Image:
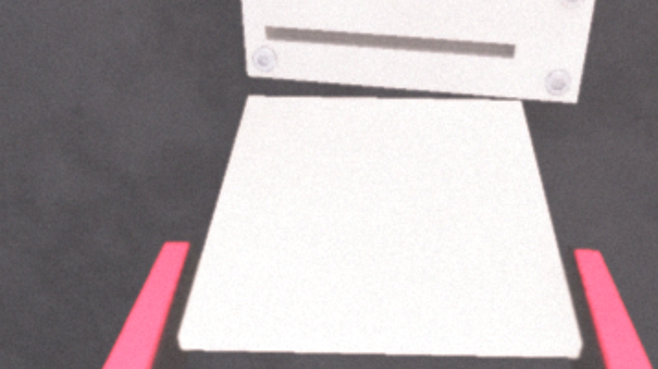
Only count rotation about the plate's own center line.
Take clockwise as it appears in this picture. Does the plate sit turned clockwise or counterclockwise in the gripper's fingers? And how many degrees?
0°
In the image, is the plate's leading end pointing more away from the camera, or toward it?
Away
